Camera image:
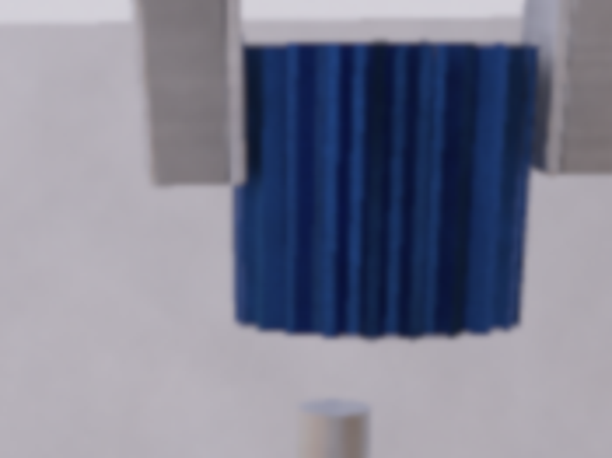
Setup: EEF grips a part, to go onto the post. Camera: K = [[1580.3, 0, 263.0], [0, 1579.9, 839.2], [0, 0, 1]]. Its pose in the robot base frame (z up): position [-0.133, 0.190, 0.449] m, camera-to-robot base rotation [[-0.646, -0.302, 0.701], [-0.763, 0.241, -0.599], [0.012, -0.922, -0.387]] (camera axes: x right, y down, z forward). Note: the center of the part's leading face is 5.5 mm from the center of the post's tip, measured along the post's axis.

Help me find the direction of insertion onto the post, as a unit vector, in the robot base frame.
[0.06, -0.06, -1.00]
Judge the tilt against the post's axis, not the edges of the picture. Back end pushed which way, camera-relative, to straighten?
Toward the camera.
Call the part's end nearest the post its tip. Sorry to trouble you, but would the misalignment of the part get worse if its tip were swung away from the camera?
No
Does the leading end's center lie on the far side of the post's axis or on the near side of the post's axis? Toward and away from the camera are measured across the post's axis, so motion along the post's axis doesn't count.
Far side
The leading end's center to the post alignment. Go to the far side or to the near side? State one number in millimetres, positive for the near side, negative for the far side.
7.4
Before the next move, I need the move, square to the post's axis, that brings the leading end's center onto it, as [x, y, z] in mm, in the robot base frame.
[-3.1, 7.4, -0.6]
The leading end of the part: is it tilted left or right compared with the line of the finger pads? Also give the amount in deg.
1.3 degrees left
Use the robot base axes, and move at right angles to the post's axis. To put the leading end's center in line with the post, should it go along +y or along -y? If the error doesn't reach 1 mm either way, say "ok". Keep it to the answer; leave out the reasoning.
+y
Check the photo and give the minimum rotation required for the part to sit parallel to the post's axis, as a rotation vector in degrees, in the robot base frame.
[-2, -2, 0]
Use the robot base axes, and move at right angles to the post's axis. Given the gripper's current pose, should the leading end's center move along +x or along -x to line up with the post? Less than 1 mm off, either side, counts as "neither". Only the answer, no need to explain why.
-x
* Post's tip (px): [334, 407]
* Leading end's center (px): [376, 321]
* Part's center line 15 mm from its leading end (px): [382, 122]
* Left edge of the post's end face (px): [297, 406]
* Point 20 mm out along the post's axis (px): [341, 136]
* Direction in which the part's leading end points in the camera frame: [0.00, 0.91, 0.42]
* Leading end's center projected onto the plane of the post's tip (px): [374, 388]
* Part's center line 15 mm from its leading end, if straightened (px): [383, 123]
